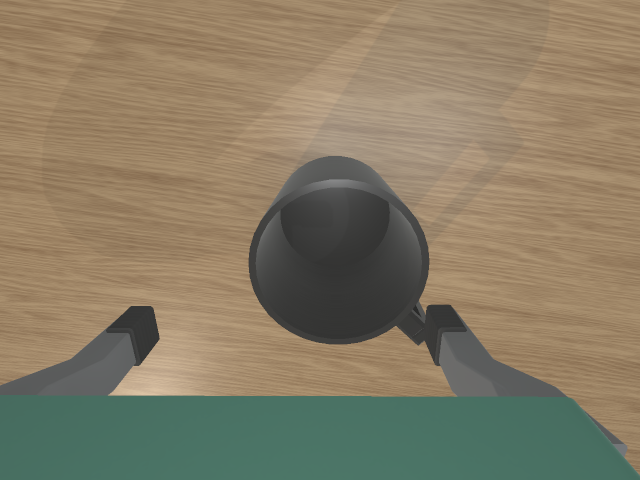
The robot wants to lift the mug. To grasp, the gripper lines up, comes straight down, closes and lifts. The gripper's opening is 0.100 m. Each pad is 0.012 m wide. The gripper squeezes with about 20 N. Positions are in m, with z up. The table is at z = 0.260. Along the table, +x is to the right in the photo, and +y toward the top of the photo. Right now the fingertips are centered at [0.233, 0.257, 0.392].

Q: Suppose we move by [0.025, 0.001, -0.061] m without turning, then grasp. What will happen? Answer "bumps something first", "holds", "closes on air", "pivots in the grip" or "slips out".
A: holds
